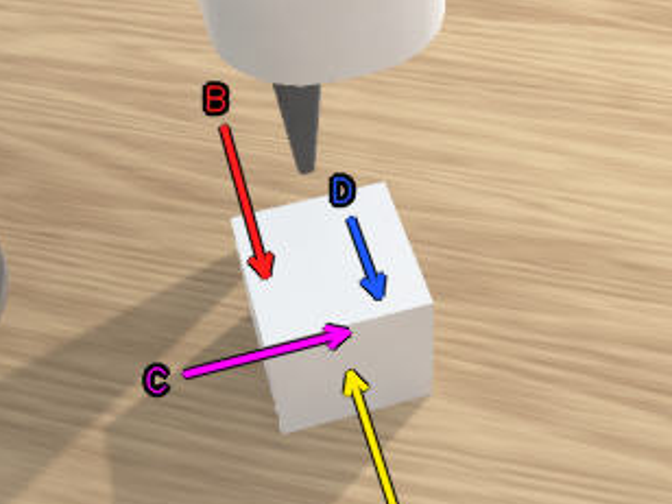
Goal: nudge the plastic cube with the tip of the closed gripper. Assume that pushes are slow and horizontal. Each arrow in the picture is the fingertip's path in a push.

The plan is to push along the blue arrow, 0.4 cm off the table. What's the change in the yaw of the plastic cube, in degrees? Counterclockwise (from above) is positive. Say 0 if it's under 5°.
-22
